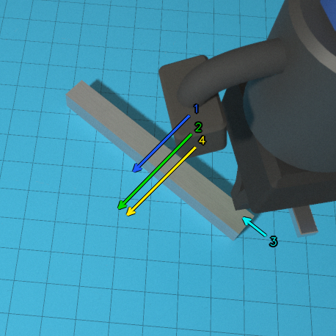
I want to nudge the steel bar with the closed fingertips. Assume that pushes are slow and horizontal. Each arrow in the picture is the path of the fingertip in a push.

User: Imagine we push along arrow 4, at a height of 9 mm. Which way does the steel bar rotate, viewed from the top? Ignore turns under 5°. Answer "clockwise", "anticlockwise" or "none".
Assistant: clockwise
